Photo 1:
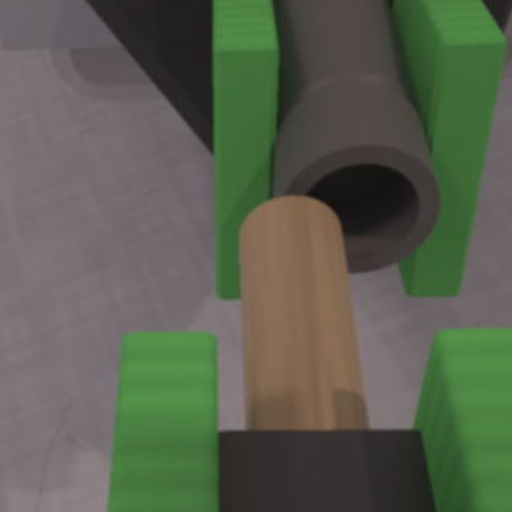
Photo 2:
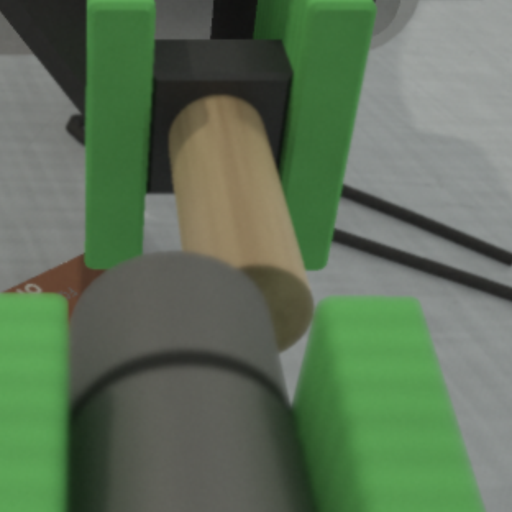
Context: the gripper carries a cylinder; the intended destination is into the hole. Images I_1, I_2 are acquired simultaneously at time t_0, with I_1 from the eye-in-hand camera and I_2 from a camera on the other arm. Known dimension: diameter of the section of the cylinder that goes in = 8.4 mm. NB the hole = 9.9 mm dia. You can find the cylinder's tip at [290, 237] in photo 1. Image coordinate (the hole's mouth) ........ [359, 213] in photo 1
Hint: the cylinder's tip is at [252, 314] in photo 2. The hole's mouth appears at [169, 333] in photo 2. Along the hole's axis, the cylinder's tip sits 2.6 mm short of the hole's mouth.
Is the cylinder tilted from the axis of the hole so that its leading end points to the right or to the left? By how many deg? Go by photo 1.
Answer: 0°
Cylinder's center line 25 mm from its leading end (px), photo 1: [311, 482]
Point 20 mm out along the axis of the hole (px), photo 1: [388, 391]
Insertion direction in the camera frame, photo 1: [0.03, -0.74, 0.67]
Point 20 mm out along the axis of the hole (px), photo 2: [154, 180]
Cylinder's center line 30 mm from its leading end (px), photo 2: [211, 113]
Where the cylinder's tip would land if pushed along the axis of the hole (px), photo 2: [256, 338]
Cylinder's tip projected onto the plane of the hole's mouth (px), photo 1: [288, 217]

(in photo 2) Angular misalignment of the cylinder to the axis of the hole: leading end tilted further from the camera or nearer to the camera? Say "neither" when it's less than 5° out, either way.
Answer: neither
